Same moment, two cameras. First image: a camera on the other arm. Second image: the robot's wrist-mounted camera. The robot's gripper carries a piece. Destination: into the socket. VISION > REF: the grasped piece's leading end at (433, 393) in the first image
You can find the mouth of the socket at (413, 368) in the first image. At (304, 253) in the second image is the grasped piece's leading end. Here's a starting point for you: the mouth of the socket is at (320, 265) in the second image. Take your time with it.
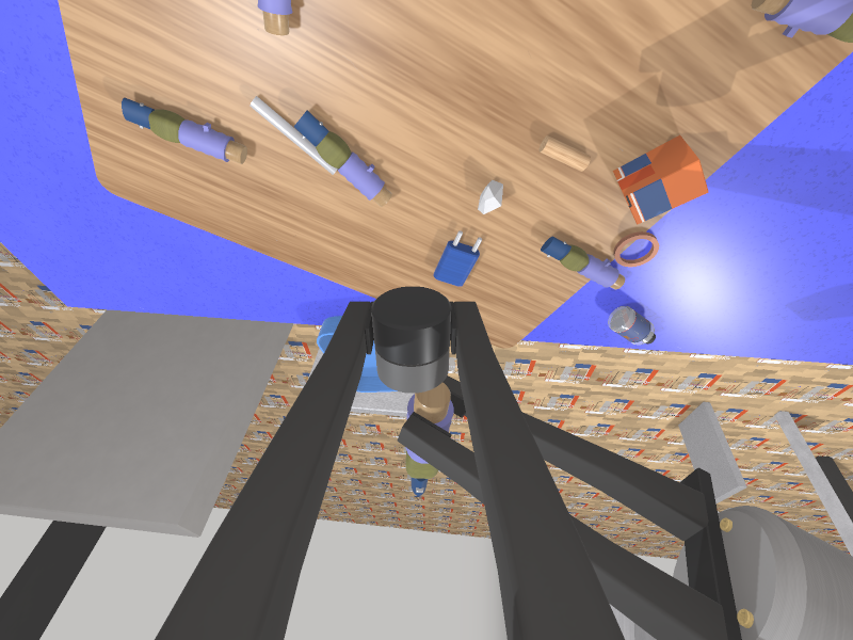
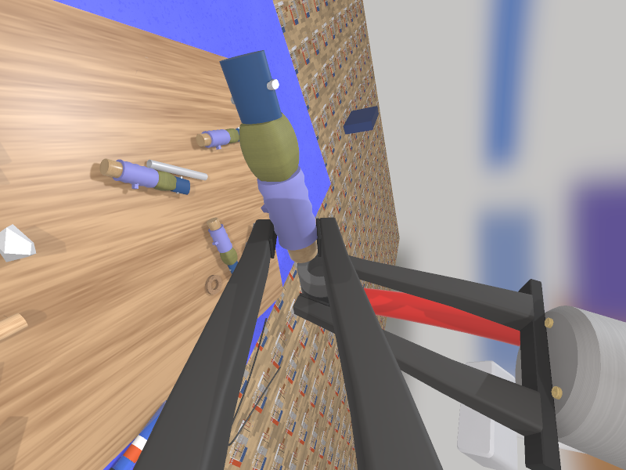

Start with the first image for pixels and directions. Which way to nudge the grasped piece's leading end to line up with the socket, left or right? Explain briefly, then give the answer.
Tip at (433, 393), socket at (413, 368)
Gap along the axis ≈ 17.5 mm
Pushed straight in, it lands at (433, 360)
Its miss has a component of 20.5 px right
Scale that way ≈ 2.65 px/mm
Offset = 20.5 / 2.65 = 7.7 mm
Final answer: left
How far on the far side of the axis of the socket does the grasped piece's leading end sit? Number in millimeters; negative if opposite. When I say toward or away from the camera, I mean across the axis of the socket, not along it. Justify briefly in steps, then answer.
The first image: tip at (433, 393), socket at (413, 368)
The second image: tip at (304, 253), socket at (320, 265)
Let g be the gap along the axis, d the offset away from the first image's camera, and s the offset to the right in the first image
s ≈ 7.7 mm
In the first image it looks 10.4 mm out along the axis: 0.75 g - 0.66 d + 0.02 s = 10.4
In the second image it looks 6.8 mm out along the axis: 0.6 g + 0.38 d - 0.7 s = 6.8
Solving: g = 17.5 mm, d = 4.4 mm
Final answer: +4.4
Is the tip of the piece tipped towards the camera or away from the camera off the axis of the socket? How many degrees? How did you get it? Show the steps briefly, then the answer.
Tip at (433, 393)
50 mm back along its center line: (423, 450)
If it were straight, that would be at (432, 467)
The difference has a component of 16.2 px away from the camera
At about 1.76 px/mm, that's 16.2 / 1.76 = 9.2 mm
Its rear end leans asin(9.2 / 50) = 11° that way, so its tip points towards the camera
Final answer: towards, 11°
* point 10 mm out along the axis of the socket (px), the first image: (413, 387)
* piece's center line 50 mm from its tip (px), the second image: (275, 162)
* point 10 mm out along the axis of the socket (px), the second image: (319, 253)
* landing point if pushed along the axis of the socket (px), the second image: (307, 273)
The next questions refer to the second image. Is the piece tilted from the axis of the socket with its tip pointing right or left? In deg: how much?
right, 7°
